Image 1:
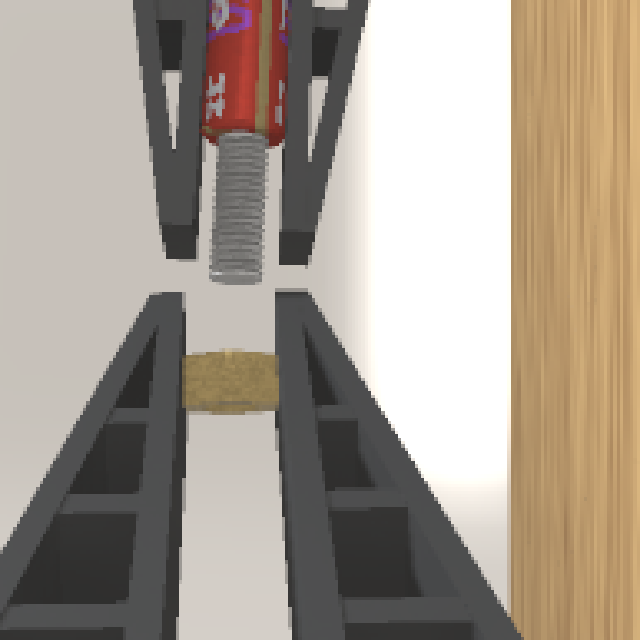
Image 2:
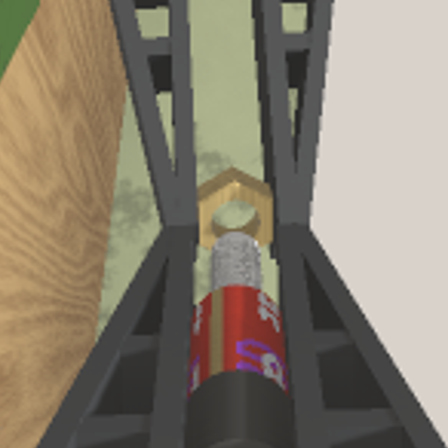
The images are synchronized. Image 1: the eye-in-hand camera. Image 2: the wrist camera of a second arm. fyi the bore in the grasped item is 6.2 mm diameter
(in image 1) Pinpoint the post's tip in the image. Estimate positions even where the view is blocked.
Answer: x=235, y=280

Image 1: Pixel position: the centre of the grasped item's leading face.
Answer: x=230, y=358

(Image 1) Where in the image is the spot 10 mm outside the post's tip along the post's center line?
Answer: x=230, y=374

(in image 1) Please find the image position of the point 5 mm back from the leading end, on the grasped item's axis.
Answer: x=231, y=407

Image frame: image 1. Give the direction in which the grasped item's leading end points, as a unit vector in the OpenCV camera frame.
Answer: [-0.02, -0.92, 0.40]

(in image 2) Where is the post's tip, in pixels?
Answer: x=235, y=253

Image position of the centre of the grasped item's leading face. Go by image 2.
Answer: x=235, y=223

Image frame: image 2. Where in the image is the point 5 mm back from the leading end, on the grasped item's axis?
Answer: x=232, y=206

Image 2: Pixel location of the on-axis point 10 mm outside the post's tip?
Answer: x=234, y=217

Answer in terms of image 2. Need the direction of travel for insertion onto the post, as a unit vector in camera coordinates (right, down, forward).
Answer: [0.02, 0.21, -0.98]

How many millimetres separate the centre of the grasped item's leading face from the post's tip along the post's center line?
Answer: 8.3 mm

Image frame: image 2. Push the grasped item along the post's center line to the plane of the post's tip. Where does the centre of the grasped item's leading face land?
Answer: x=236, y=253

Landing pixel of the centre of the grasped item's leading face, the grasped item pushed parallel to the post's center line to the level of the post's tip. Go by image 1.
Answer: x=234, y=280

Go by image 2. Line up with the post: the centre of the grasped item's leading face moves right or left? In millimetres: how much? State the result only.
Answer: Left, 0.1 mm

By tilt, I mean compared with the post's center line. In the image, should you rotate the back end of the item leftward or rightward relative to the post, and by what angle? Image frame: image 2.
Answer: Rightward, 4°

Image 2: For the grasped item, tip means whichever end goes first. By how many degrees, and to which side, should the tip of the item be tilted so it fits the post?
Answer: 4° to the left

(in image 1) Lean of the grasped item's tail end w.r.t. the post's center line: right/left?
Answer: Right
